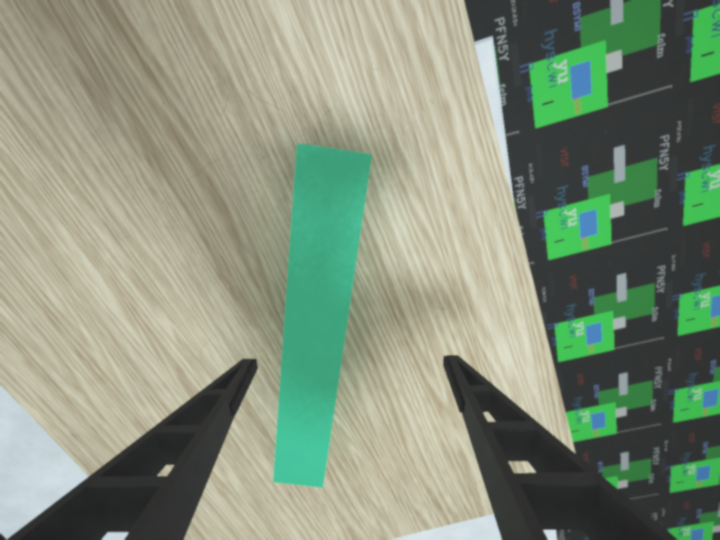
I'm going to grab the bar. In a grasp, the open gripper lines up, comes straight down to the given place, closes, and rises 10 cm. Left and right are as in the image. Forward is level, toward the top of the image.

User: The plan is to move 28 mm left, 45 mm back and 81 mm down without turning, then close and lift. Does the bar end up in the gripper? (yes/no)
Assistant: yes

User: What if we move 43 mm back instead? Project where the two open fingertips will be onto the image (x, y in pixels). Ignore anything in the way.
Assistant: [267, 440] and [434, 439]

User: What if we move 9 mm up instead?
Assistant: [250, 377] and [448, 374]

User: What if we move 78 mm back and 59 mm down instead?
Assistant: [297, 406] and [412, 404]

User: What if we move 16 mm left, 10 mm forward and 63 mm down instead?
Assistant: [261, 282] and [393, 279]
